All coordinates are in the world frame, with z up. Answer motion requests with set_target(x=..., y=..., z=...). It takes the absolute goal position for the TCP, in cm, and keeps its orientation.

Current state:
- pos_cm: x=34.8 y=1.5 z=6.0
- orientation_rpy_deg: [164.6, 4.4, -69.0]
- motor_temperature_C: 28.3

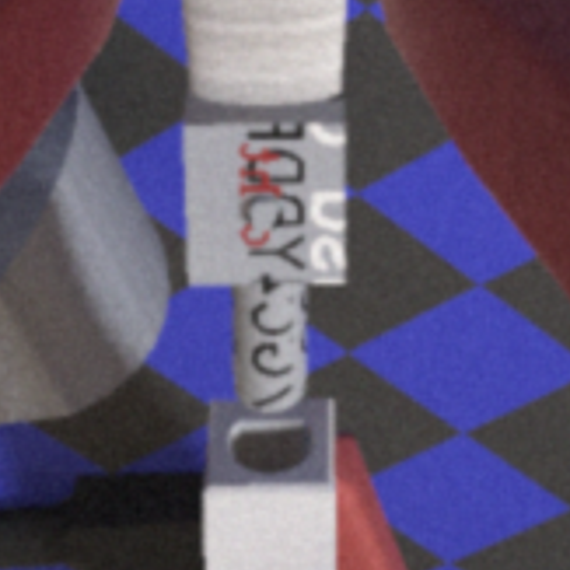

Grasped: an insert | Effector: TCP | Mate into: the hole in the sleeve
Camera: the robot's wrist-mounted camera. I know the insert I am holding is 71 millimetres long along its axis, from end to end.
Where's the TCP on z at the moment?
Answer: 6.0 cm

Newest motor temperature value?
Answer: 28.3 C
